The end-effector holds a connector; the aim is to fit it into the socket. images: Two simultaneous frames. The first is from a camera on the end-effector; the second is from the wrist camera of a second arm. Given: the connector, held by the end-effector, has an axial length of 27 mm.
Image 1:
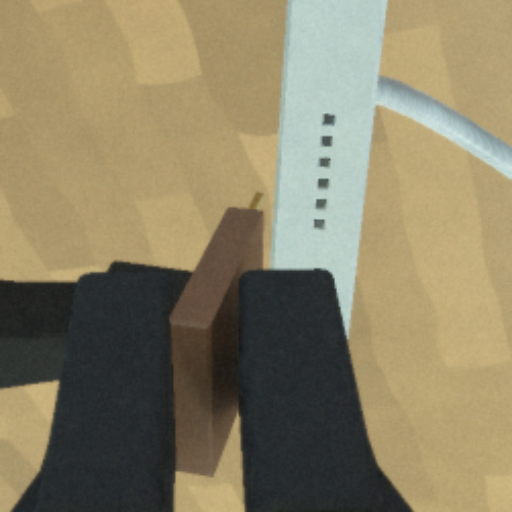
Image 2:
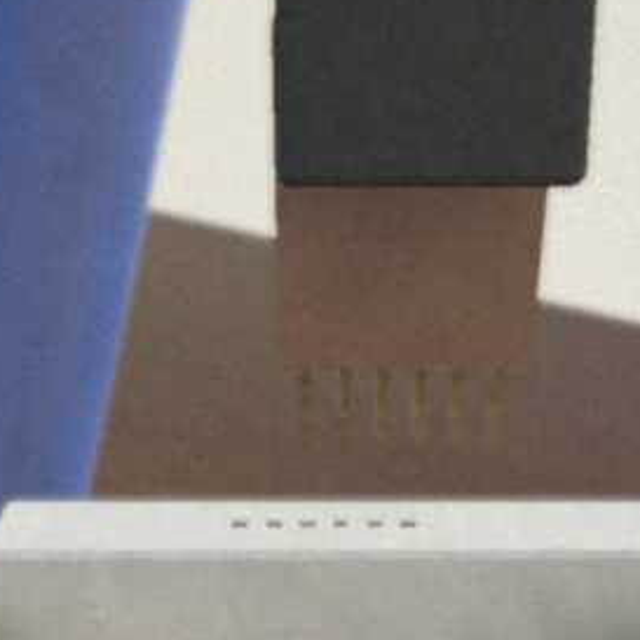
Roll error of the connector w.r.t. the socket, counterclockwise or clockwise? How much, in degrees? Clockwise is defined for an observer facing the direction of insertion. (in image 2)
2° counterclockwise
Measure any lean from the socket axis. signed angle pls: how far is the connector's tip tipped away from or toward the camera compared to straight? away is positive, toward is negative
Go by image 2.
+8°
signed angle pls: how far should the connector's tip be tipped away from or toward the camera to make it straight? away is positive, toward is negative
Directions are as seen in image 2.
-8°
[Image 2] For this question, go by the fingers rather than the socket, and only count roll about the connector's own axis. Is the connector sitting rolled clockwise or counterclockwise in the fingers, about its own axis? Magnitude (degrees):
0°
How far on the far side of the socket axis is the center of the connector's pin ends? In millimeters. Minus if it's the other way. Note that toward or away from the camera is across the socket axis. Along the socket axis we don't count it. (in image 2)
-6
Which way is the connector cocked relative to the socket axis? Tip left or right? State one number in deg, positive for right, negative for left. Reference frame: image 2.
0
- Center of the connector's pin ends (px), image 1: [259, 249]
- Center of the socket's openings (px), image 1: [323, 173]
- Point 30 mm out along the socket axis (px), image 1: [313, 327]
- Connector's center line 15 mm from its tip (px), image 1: [224, 327]
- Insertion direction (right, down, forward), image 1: [0.13, -0.51, 0.85]
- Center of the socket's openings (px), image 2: [323, 523]
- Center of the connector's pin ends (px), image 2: [399, 441]
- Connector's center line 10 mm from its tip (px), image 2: [404, 301]
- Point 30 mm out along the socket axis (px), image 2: [322, 101]
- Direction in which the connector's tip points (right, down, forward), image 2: [0.00, 0.84, 0.54]
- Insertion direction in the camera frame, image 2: [0.00, 0.91, 0.42]
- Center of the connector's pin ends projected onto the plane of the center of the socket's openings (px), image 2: [396, 557]
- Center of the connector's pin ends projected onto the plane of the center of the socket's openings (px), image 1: [265, 210]
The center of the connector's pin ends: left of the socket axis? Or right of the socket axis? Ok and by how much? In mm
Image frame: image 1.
6 mm left
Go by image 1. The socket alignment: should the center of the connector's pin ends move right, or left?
Right
